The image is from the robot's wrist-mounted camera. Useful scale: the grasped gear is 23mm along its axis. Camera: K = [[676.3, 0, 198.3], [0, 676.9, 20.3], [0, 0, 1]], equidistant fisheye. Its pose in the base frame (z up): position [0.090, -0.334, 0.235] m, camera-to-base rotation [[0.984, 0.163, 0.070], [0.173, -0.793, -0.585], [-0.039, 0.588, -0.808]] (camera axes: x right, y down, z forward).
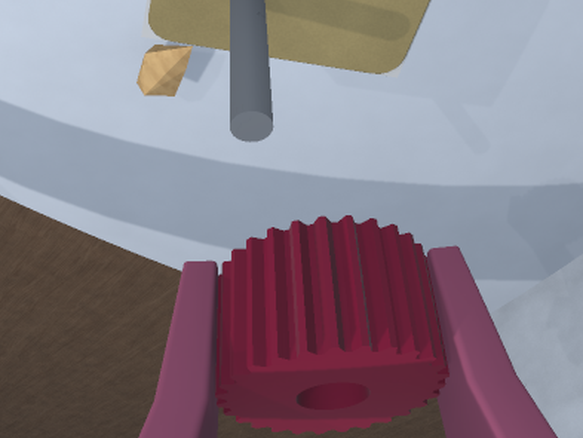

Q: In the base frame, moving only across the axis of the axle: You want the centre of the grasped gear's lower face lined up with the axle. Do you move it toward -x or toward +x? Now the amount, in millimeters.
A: -x, 10.4 mm

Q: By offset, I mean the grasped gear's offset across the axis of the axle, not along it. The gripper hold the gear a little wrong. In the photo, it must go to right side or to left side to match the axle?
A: Left side

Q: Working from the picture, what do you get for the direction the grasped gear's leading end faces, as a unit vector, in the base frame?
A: [0.00, 0.00, -1.00]

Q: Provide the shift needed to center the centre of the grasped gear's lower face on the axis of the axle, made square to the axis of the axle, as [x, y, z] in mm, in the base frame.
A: [-10.4, -8.6, 0.0]

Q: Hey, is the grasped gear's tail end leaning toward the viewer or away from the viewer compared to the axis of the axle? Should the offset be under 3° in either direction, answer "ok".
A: ok

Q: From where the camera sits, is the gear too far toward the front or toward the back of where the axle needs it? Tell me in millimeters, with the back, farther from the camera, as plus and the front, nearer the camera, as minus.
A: -5.1 mm

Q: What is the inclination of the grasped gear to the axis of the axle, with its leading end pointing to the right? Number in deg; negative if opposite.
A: -0.1
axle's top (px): [251, 127]
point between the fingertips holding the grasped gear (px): [322, 293]
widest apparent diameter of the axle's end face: 44 px
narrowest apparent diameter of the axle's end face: 31 px
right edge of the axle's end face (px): [273, 125]
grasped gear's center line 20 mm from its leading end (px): [331, 379]
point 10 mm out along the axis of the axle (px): [252, 159]
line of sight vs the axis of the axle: 45.0°
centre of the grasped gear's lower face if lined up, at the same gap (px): [254, 297]
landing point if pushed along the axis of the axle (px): [305, 106]
